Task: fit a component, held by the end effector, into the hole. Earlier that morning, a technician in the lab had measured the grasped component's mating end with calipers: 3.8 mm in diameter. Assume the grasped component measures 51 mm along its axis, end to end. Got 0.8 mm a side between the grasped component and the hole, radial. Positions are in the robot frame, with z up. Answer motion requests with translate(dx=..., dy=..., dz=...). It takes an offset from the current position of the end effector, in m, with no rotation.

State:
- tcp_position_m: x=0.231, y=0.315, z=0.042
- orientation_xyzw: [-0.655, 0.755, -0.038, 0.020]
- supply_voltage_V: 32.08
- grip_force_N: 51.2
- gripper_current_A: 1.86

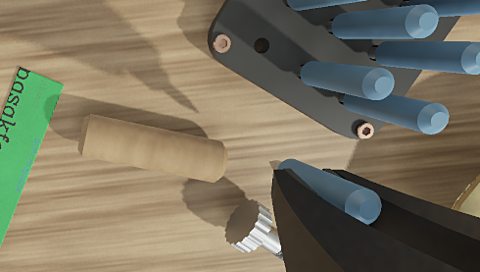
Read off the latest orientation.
[-0.655, 0.755, -0.038, 0.020]

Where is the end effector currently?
x=0.231, y=0.315, z=0.042
